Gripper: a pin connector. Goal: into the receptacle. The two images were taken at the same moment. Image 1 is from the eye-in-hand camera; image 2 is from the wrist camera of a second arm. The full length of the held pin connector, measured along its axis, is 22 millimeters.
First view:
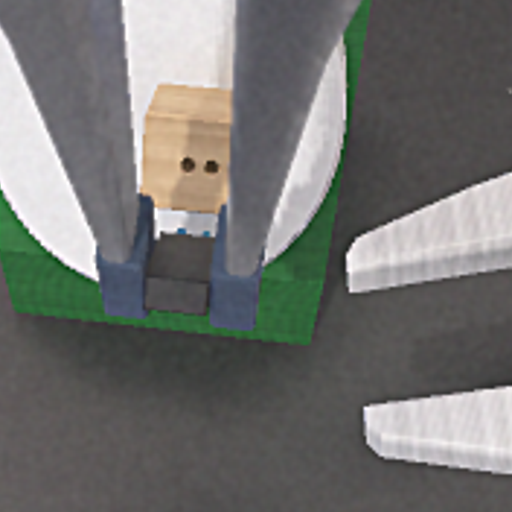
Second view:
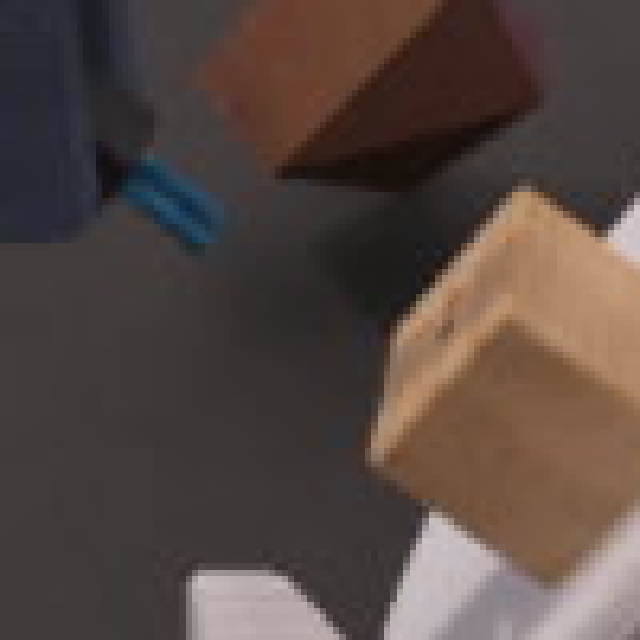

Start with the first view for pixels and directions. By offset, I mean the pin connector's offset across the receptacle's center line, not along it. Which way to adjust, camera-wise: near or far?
Near.
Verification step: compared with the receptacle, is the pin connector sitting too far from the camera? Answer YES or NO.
YES
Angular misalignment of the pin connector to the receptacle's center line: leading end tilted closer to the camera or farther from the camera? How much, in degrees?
4° farther
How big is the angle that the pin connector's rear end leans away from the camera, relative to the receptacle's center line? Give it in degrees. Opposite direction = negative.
-4
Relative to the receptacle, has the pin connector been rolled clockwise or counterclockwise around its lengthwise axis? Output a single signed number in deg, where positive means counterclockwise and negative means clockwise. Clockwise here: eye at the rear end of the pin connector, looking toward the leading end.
0
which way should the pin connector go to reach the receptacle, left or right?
left
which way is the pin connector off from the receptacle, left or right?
right
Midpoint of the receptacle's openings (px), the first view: (199,166)
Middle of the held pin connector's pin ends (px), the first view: (193,234)
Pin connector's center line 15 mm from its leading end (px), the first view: (182,274)
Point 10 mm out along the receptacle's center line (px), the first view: (192,193)
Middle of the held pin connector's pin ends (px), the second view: (210,234)
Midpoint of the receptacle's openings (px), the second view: (445,321)
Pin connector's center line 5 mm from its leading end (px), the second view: (145,183)
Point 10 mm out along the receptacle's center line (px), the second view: (309,225)
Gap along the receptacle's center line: 0.0144 m
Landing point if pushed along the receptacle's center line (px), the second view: (406,372)
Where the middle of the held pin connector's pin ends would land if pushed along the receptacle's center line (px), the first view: (204,194)
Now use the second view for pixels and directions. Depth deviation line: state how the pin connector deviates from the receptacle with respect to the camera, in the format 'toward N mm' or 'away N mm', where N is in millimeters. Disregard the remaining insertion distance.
away 0.8 mm
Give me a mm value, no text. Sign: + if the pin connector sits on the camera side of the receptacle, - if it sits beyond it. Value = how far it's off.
-0.8
